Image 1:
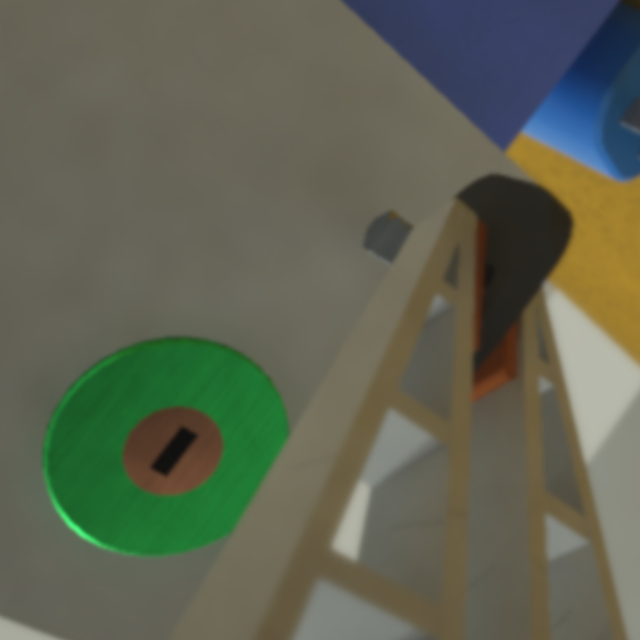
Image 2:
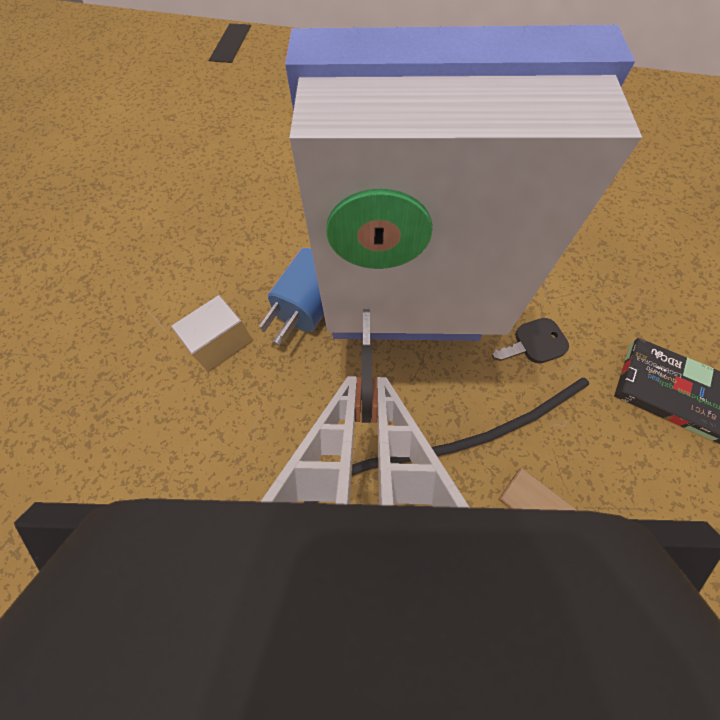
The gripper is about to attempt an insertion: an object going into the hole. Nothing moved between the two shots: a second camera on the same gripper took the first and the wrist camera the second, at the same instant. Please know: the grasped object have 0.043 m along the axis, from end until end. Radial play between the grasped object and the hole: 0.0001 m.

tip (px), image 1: (377, 229)
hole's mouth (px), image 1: (174, 451)
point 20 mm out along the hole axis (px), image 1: (200, 515)
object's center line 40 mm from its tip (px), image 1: (499, 292)
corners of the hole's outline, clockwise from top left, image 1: (181, 425), (198, 434), (166, 476), (148, 467)
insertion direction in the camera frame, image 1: [-0.48, -0.24, 0.84]
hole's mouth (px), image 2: (378, 236)
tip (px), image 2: (366, 310)
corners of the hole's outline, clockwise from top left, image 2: (374, 227), (383, 227), (383, 244), (374, 244)
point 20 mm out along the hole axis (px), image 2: (378, 292)
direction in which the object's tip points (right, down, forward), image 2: [0.01, -0.91, 0.42]
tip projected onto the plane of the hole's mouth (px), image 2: (366, 310)
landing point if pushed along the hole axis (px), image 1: (377, 229)
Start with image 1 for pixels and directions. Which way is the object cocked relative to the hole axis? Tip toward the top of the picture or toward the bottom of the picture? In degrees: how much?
down, 1 degree
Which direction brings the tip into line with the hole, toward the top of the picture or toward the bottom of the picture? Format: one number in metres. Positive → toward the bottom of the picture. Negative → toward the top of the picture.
+0.0275
